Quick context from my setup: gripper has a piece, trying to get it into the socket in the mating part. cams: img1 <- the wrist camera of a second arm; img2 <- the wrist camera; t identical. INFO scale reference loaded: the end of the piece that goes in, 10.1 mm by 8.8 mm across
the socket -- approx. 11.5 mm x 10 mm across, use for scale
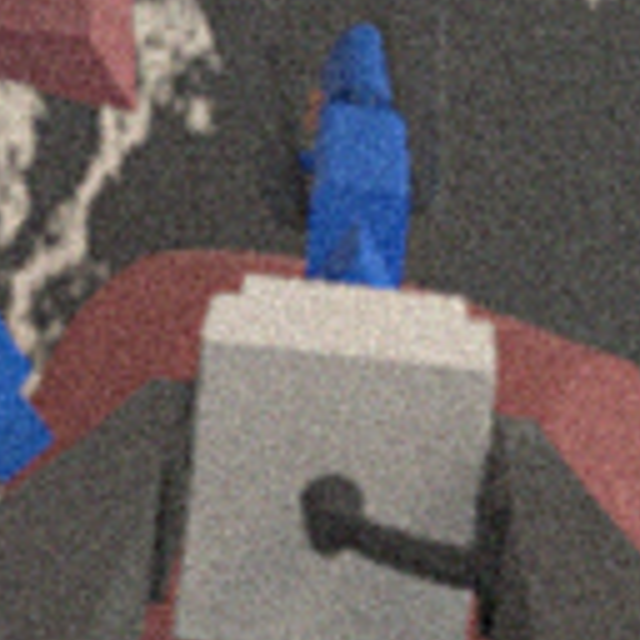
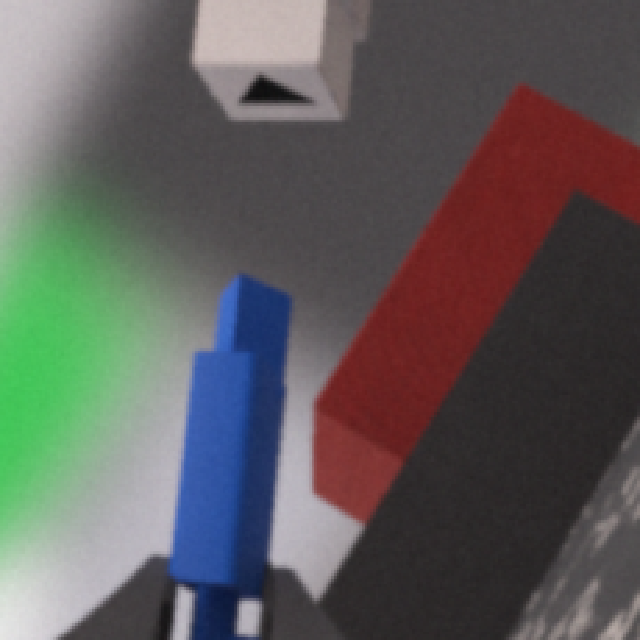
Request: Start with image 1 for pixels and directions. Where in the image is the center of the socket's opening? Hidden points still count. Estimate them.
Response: [343, 402]
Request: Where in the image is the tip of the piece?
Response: [352, 316]
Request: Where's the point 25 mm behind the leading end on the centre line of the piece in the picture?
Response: [354, 230]
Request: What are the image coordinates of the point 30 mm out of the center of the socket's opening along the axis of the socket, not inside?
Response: [353, 307]
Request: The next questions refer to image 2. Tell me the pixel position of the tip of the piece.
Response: [251, 287]
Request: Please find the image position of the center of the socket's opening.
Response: [271, 94]
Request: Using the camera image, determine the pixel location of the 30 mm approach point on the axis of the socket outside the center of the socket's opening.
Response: [248, 308]
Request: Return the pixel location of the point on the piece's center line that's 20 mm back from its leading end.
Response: [235, 433]
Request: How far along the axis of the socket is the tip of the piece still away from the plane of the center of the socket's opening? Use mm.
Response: 27.1 mm
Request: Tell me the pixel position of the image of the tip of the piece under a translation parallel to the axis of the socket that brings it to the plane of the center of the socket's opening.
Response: [272, 94]
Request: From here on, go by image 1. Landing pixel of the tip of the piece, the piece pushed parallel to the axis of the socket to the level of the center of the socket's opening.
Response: [342, 403]
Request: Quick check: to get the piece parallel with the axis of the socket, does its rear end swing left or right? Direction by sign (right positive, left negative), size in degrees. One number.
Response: 1.5
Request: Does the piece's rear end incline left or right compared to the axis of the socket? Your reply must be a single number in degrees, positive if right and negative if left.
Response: -1.5
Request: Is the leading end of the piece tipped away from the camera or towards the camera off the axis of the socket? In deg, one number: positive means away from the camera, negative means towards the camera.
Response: 5.1
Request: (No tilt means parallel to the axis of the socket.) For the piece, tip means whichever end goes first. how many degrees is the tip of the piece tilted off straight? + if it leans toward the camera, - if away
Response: -5.1°
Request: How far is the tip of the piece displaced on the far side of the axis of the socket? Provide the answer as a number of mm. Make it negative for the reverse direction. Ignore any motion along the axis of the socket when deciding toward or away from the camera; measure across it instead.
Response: 0.1
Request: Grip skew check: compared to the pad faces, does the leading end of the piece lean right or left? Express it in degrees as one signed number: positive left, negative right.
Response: 0.5
